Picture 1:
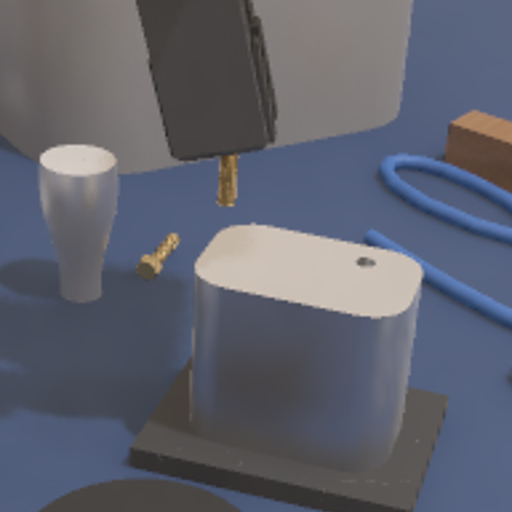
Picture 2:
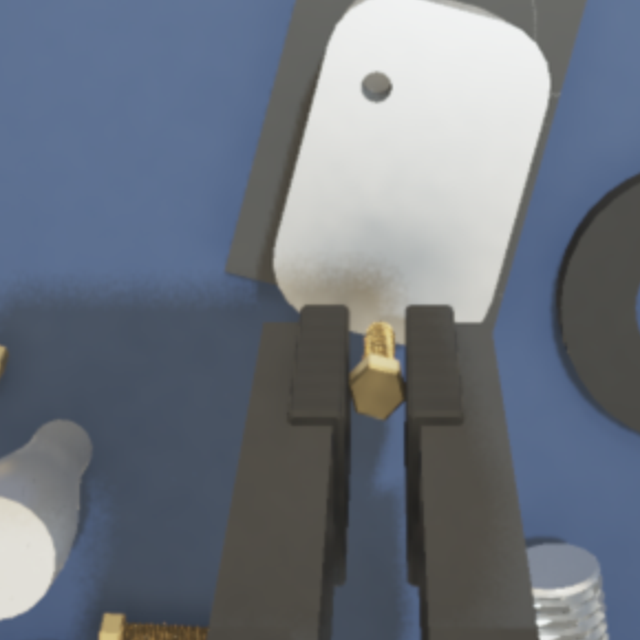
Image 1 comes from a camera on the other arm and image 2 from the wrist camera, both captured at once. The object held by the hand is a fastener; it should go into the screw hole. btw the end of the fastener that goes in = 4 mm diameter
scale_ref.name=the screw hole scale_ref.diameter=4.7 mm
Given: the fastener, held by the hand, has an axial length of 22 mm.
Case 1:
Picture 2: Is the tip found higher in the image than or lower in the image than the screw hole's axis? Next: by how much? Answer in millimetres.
Lower, 32.4 mm
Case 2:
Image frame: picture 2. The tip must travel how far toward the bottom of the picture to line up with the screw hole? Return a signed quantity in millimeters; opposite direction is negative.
-32.4
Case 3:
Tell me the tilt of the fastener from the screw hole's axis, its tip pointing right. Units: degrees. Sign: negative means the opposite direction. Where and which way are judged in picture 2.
1
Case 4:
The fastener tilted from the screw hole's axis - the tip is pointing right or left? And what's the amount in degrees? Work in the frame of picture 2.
Right, 1°
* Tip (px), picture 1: [226, 203]
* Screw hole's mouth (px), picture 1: [365, 262]
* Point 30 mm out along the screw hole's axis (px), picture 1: [379, 139]
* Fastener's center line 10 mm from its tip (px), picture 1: [228, 161]
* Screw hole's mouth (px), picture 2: [376, 87]
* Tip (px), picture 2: [380, 335]
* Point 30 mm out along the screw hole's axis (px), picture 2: [374, 116]
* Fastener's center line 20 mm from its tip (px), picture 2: [377, 387]
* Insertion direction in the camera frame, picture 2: [0.00, -0.08, 1.00]
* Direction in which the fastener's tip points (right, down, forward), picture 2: [0.01, -0.06, 1.00]
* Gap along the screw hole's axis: 12.2 mm
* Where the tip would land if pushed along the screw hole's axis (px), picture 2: [380, 308]
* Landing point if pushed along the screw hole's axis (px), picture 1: [223, 252]
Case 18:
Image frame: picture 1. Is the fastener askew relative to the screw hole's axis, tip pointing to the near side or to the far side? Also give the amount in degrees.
Near side, 1°
